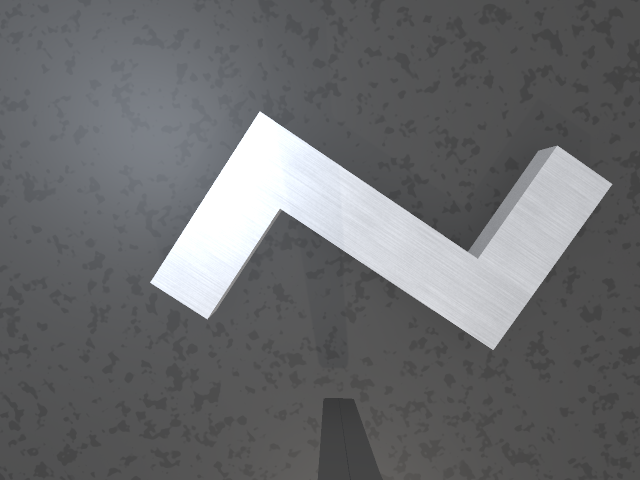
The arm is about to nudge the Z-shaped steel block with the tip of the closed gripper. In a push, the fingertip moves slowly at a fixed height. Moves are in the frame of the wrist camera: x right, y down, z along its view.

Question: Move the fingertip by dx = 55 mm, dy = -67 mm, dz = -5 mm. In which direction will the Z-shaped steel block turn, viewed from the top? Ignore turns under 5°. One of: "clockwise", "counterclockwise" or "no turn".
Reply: counterclockwise

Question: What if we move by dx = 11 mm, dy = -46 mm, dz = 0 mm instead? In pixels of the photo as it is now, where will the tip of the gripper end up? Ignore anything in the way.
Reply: (366, 289)

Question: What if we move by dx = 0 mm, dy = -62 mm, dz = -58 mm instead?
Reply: (349, 256)

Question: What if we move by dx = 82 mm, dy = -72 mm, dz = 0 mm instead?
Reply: (538, 226)

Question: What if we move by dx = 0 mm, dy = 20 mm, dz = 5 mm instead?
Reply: (337, 442)
